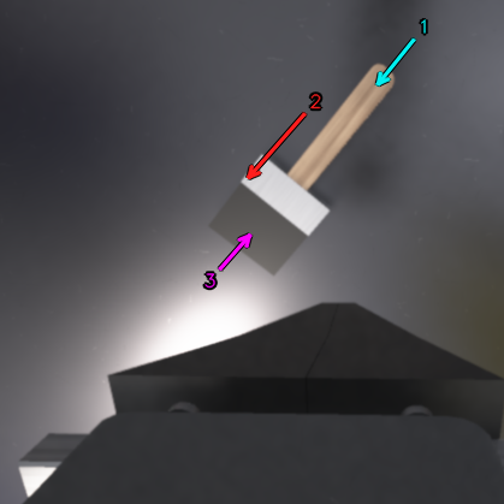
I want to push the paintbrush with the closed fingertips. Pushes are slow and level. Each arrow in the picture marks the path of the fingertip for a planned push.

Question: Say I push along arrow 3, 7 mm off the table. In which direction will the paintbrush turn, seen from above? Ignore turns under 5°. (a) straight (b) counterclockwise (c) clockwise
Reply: a
